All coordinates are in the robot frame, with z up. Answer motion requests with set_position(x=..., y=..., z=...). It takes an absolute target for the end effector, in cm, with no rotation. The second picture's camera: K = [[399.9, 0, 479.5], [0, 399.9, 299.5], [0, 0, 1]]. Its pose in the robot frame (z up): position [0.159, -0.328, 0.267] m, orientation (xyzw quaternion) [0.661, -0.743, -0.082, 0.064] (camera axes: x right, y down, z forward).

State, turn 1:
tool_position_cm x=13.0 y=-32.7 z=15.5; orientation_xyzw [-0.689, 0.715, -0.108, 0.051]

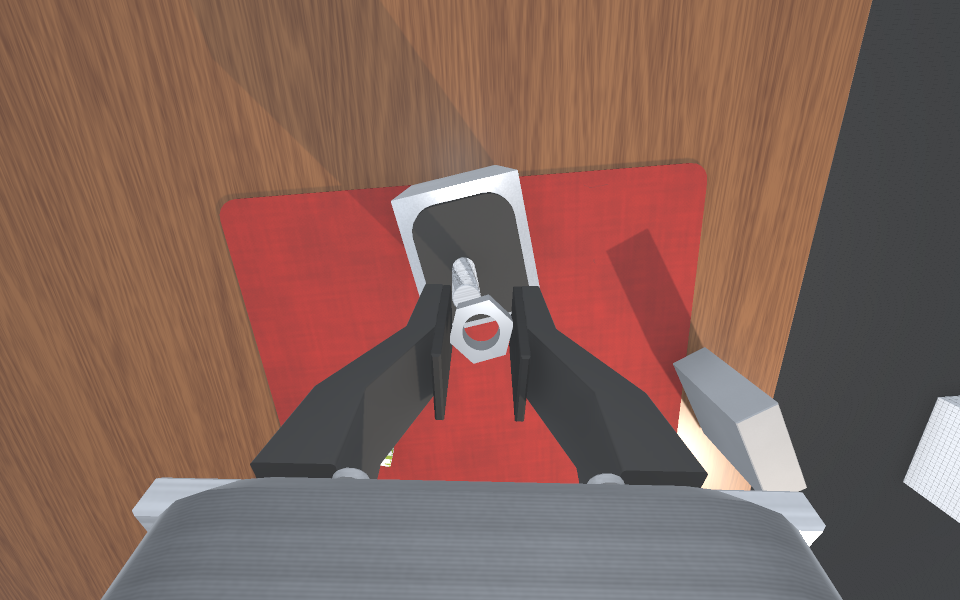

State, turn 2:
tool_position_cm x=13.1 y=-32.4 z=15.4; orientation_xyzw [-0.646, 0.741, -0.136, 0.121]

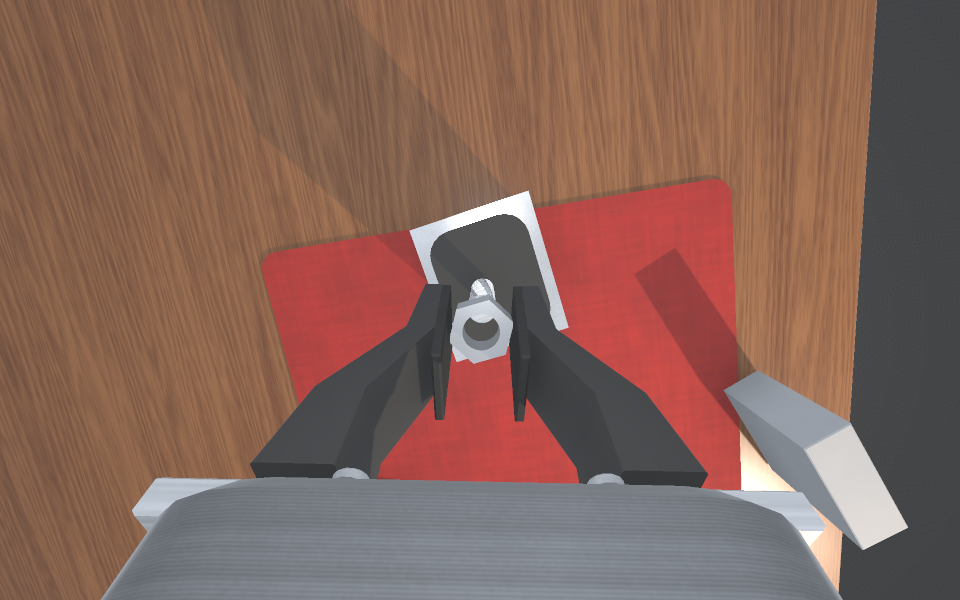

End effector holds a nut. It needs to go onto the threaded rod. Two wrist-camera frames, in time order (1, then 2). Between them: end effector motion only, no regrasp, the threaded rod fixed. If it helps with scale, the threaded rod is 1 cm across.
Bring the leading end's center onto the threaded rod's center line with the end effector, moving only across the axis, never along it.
set_position(x=13.1, y=-32.4, z=15.4)
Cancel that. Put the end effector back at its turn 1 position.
set_position(x=13.0, y=-32.7, z=15.5)
